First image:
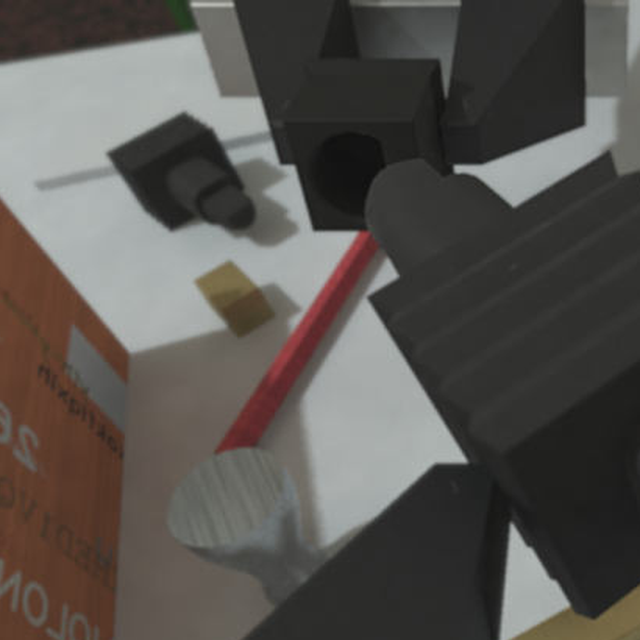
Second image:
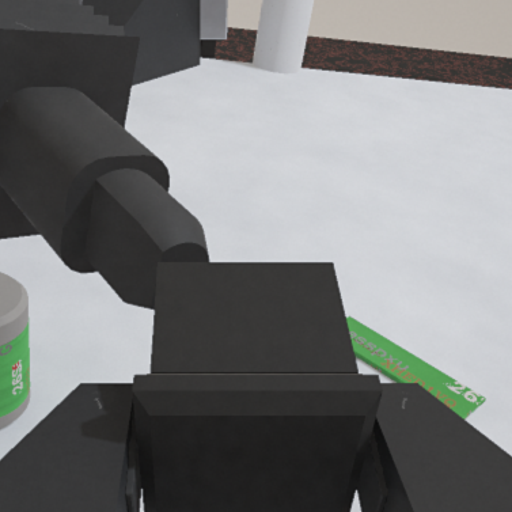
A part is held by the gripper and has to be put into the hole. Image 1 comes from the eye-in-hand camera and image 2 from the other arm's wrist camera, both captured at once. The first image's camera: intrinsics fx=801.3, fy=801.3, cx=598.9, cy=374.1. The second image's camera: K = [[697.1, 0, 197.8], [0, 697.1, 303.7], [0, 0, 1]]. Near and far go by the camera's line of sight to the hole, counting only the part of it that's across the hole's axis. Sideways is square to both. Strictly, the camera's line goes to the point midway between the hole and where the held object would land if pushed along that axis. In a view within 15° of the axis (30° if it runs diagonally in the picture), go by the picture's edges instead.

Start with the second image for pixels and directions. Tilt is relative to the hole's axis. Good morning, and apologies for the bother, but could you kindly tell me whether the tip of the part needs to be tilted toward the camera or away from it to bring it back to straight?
Toward

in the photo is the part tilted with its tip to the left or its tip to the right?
right

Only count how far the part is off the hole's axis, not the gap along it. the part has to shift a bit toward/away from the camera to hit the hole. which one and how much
away, 1.6 mm

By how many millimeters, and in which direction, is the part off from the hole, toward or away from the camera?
1.6 mm toward the camera

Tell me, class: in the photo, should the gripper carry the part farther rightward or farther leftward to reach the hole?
It should carry it farther rightward.
